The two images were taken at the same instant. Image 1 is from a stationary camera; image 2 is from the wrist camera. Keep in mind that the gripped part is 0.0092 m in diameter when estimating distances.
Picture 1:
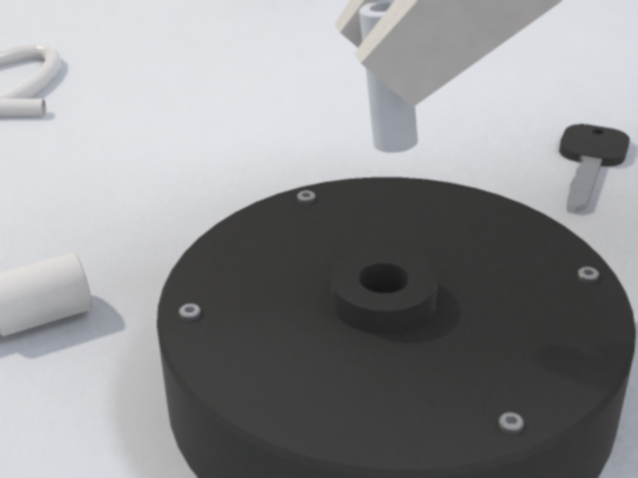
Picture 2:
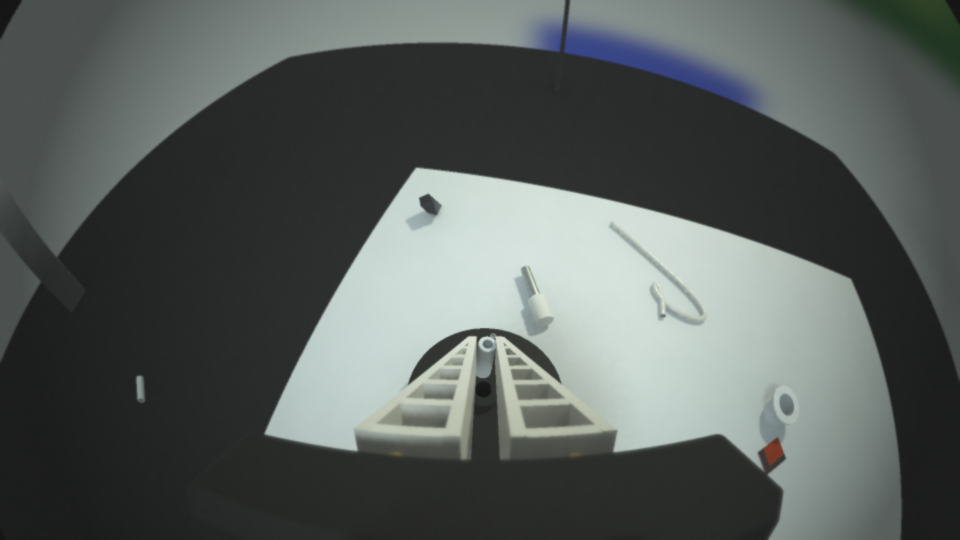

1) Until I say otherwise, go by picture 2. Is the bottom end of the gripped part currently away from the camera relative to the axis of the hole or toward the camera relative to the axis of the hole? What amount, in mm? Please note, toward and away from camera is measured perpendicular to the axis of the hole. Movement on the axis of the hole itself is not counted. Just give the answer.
toward, 1.4 mm
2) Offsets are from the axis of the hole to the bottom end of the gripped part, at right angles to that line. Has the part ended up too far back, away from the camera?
No
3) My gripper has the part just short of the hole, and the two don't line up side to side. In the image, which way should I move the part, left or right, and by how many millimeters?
Right, 0.9 mm
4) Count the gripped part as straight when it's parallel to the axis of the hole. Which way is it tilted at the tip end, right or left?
left
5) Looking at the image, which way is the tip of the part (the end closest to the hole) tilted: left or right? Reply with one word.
left
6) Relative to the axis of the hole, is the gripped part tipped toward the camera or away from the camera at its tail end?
away
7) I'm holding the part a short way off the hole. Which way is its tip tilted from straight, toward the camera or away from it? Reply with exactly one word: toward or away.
toward
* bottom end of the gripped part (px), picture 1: (395, 142)
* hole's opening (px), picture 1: (383, 278)
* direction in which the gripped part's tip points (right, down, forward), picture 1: [0.12, 0.85, 0.52]
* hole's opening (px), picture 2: (483, 389)
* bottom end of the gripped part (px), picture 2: (482, 370)
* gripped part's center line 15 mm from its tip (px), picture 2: (485, 357)
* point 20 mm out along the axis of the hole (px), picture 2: (483, 378)
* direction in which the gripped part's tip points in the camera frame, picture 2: [-0.09, 0.68, 0.73]
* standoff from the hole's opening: 35.0 mm
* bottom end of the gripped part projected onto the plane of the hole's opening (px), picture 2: (481, 391)
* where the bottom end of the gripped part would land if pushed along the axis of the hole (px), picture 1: (390, 279)
